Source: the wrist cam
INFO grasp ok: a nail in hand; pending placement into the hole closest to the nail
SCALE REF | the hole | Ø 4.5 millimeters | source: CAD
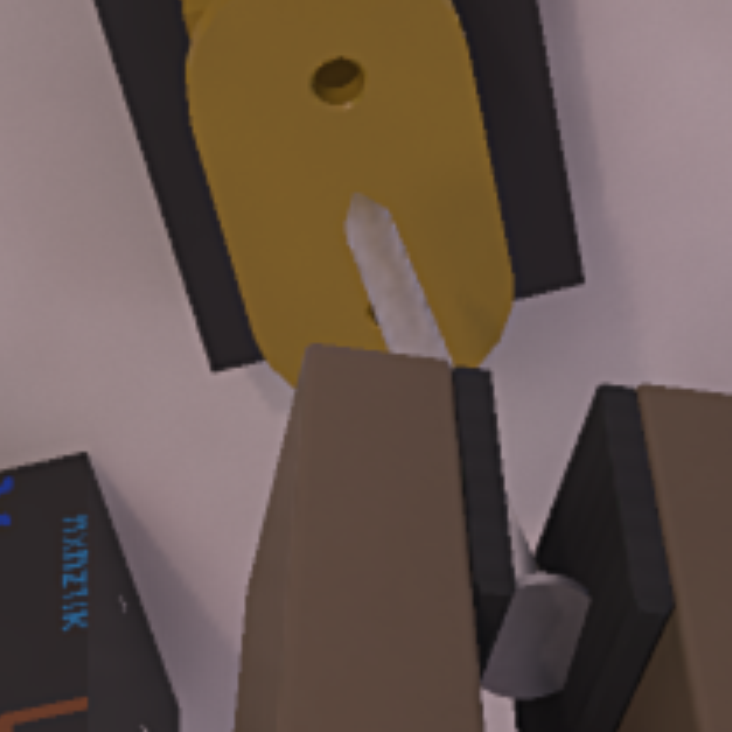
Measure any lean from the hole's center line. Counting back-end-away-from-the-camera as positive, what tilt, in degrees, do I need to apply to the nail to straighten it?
5 degrees

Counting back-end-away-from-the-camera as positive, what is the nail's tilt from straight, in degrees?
-5 degrees

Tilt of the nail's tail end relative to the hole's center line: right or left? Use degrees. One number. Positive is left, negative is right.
-5

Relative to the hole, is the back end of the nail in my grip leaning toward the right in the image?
Yes

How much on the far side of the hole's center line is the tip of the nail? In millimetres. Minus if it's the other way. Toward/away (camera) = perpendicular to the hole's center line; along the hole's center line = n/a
0.5

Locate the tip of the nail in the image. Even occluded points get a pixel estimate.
x=356, y=195

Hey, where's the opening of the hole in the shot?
x=338, y=84

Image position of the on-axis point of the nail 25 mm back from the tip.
x=415, y=345

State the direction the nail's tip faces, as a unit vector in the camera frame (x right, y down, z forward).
[-0.07, -0.58, 0.81]

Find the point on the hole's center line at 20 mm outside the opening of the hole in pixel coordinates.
x=360, y=206

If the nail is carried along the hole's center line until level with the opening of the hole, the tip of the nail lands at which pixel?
x=337, y=89
